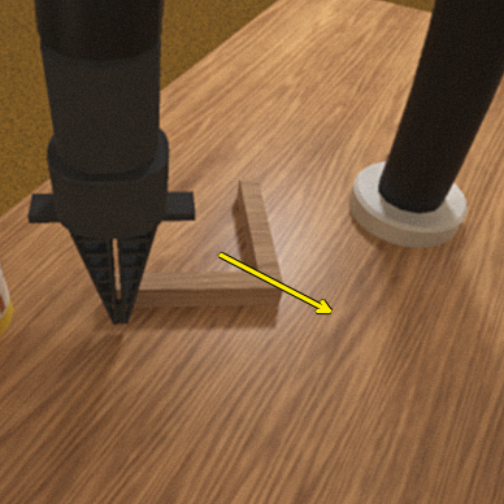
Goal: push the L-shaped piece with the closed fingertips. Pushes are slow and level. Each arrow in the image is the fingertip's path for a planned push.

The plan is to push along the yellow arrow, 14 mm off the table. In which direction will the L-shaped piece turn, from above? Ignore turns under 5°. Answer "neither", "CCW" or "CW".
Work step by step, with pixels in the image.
The push goes from [220, 255] to [329, 311].
In the image, it goes mostly right.
The center of mass is at [224, 260].
The push's line passes through the center of mass.
Pushing right, through the center of mass, slides it with almost no turn.
Answer: neither
